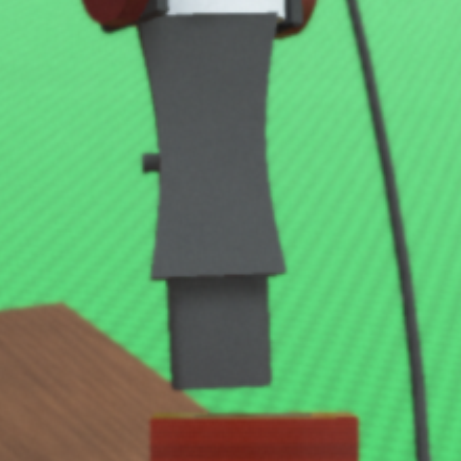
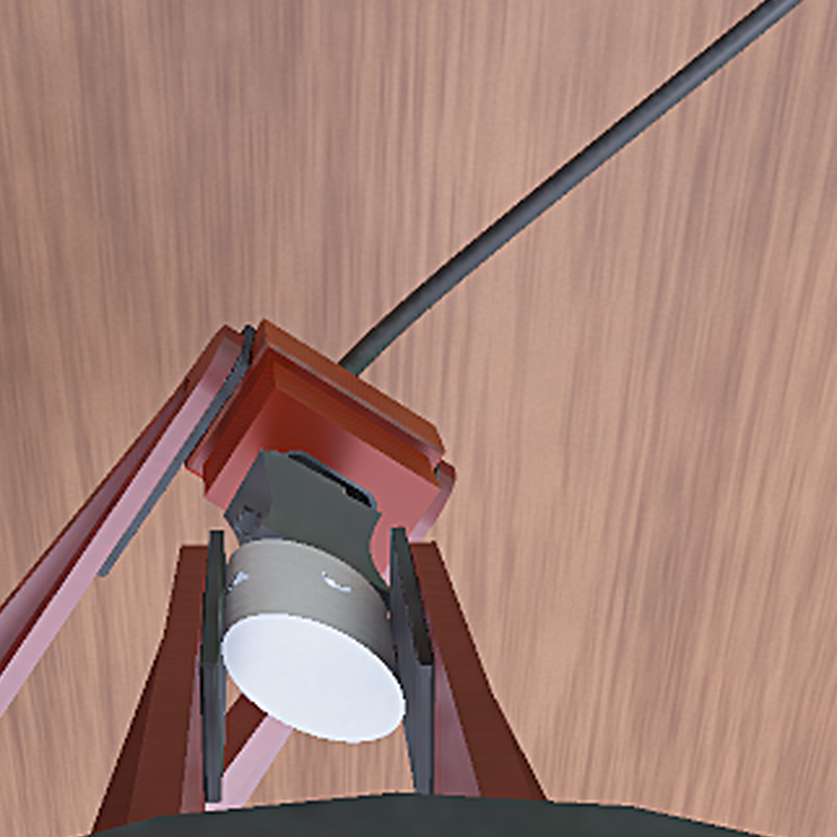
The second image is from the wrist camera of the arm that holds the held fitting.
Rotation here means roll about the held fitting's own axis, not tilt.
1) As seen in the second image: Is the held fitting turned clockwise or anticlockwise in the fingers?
clockwise
